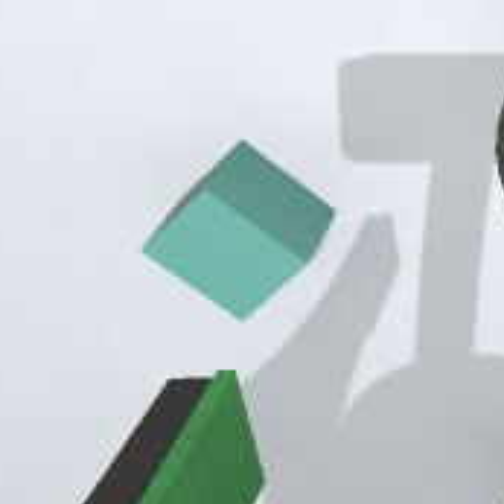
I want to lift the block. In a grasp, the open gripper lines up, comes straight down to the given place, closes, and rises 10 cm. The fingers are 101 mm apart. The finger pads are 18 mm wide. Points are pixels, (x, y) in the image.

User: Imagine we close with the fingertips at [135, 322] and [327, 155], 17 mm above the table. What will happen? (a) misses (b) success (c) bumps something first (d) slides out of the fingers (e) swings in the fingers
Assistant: b
